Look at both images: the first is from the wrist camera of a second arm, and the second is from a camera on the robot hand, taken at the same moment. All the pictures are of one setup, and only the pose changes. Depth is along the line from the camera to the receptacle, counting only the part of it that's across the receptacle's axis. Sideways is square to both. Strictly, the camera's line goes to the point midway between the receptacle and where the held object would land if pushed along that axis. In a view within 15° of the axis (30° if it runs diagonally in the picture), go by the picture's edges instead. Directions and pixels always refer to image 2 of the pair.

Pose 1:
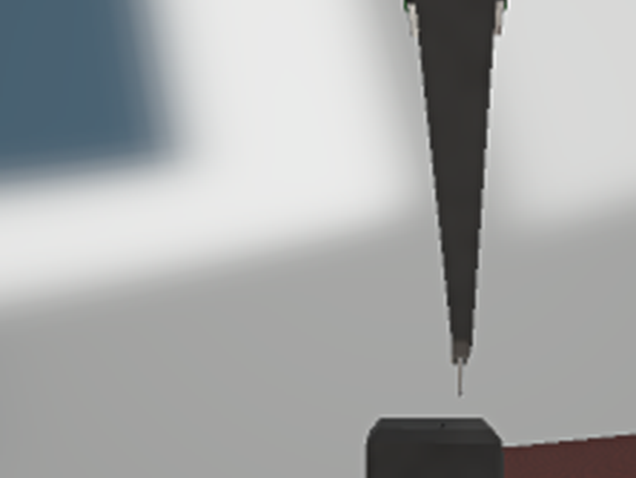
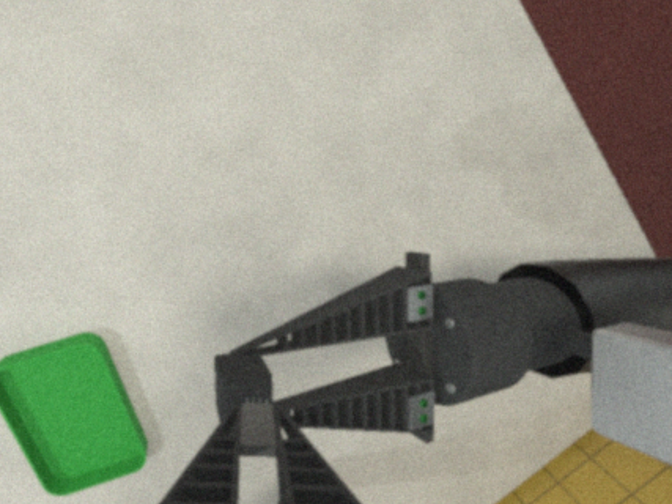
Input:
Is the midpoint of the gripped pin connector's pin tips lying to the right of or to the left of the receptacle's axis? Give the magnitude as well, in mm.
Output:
1.6 mm right
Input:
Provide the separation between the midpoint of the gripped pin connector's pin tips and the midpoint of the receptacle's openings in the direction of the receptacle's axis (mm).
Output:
5.7

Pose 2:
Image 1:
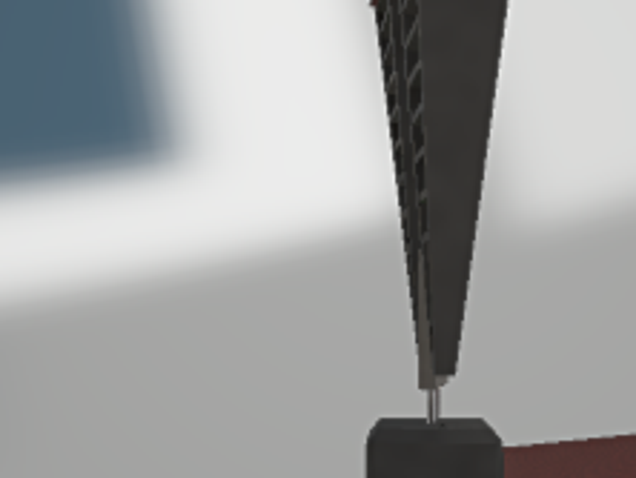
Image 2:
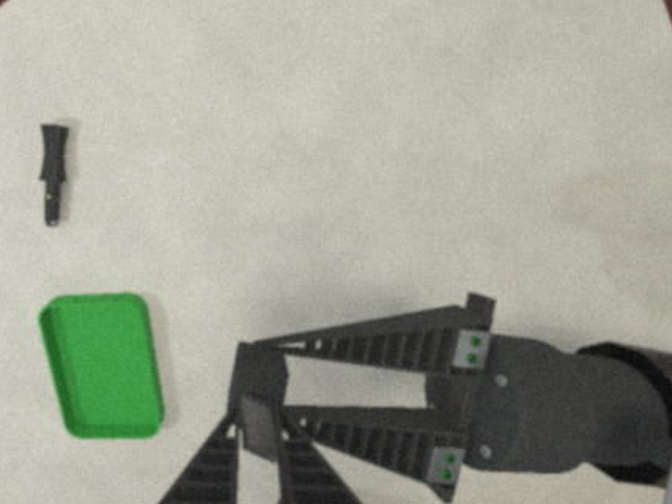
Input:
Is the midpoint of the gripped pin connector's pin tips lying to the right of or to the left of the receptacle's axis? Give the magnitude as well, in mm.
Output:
4.0 mm left
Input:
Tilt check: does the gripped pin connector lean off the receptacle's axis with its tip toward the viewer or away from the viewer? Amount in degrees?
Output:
1° toward
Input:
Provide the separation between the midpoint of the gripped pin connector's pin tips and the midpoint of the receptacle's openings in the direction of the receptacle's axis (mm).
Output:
0.4

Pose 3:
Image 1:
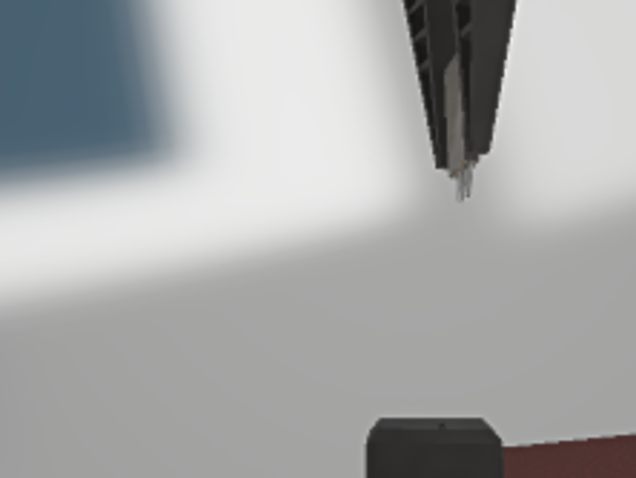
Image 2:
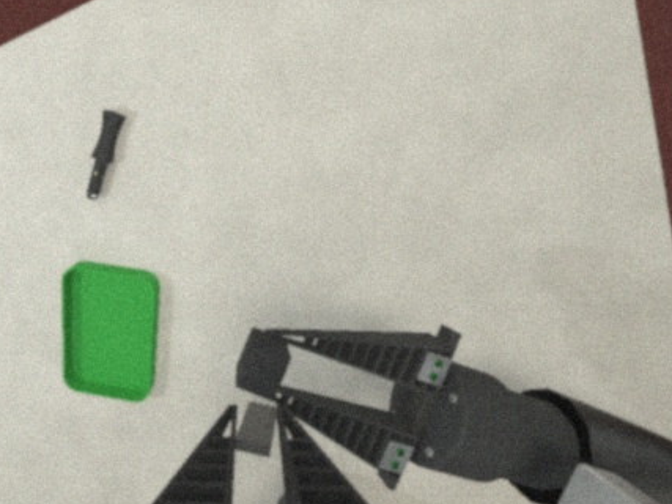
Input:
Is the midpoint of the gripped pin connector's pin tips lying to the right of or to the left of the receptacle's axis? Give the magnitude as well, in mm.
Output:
2.8 mm left
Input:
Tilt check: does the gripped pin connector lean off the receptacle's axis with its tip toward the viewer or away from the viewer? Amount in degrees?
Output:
3° away
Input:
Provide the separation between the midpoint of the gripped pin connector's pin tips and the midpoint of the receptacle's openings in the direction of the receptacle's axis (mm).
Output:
46.0

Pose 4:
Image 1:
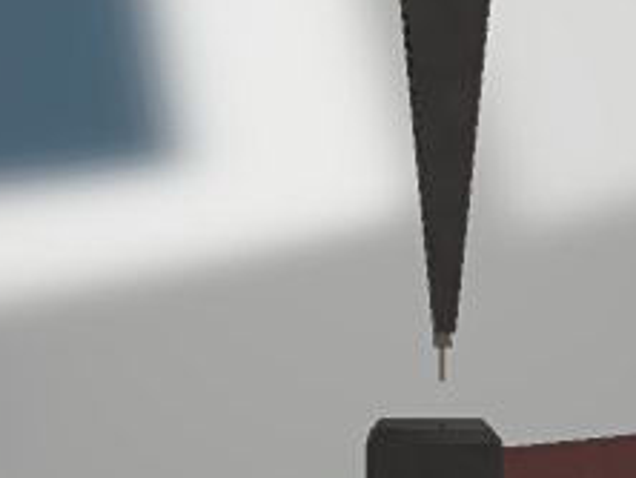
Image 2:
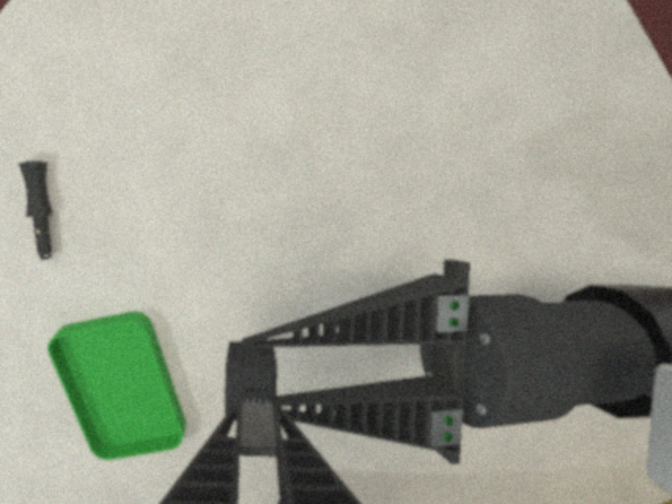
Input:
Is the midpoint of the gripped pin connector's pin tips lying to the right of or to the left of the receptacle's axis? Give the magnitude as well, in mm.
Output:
0.0 mm
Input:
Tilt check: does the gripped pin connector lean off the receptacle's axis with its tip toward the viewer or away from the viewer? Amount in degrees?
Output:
0°
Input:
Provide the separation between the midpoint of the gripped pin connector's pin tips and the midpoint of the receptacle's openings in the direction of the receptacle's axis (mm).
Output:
8.2

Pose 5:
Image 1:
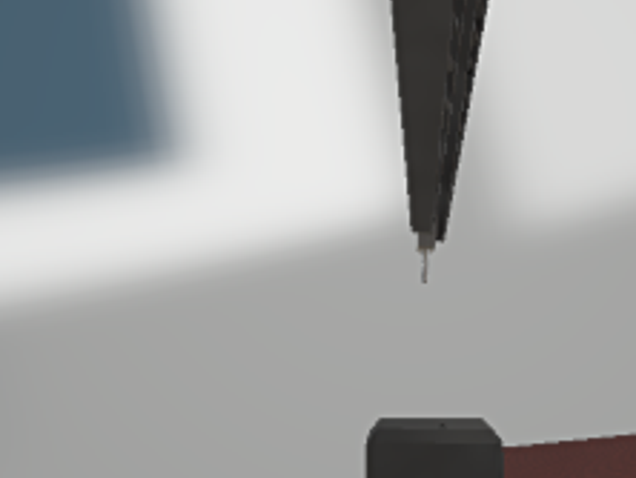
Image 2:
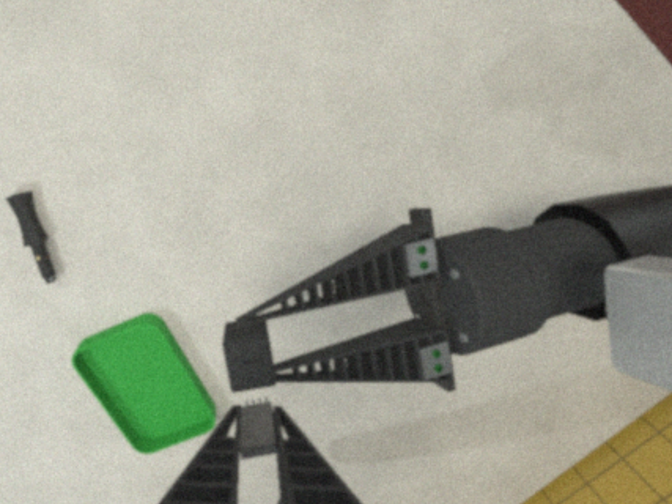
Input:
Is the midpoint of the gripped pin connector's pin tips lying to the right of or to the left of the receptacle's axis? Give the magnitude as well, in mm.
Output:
0.5 mm right
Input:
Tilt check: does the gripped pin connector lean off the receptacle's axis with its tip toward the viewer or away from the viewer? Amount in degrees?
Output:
3° away
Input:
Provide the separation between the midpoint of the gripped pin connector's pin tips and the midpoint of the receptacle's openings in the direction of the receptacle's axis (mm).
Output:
27.6

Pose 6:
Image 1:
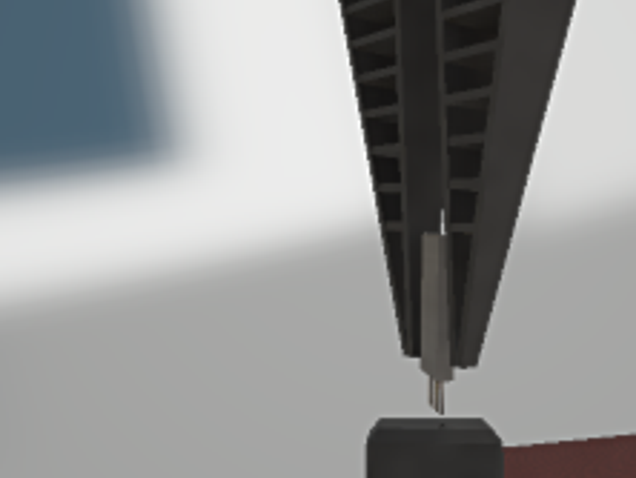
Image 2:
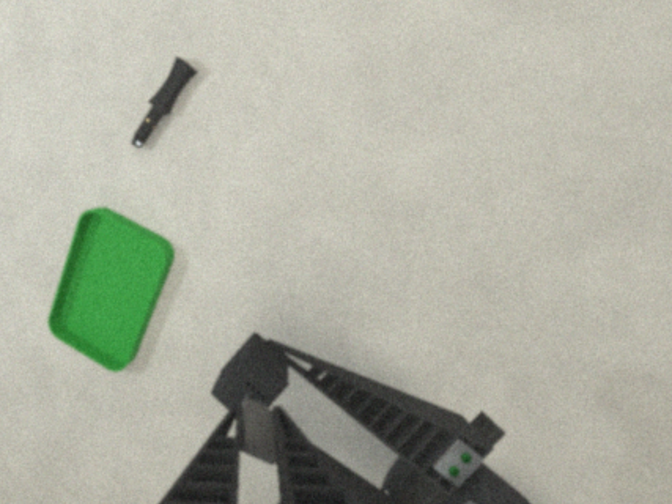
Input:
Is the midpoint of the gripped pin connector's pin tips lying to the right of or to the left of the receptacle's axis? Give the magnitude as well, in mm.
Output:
0.7 mm right
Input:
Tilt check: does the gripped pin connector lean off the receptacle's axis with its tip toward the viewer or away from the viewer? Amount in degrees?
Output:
3° toward
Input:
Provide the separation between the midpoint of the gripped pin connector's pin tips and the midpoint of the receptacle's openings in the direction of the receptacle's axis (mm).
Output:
2.9
